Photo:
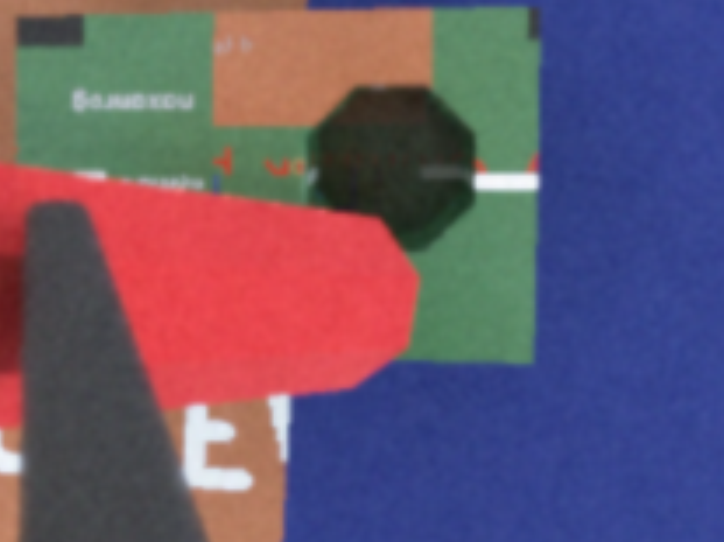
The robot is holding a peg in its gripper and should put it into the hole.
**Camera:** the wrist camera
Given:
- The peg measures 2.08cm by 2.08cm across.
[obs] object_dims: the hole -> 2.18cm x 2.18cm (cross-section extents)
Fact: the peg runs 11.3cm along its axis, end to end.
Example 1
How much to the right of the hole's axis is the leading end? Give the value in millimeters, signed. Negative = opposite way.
-7

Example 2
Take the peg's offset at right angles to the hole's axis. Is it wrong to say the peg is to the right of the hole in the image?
Yes

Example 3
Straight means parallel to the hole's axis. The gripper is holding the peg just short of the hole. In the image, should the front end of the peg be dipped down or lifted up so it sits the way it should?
up

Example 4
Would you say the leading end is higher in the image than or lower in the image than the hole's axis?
lower

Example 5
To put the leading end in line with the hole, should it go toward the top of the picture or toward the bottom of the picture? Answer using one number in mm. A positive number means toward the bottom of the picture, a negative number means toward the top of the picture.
-15

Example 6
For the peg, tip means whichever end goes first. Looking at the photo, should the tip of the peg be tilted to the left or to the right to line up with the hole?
To the left.

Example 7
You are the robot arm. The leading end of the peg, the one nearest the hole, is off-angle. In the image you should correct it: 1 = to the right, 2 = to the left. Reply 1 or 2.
2
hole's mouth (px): (389, 169)
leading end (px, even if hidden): (333, 297)
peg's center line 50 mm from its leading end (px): (149, 294)

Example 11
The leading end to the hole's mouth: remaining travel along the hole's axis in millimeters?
Unclear when looking along the axis: roughly 6 to 29 mm. A side view would settle it.
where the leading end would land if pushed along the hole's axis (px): (337, 285)
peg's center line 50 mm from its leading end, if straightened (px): (315, 355)
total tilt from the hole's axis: 20°
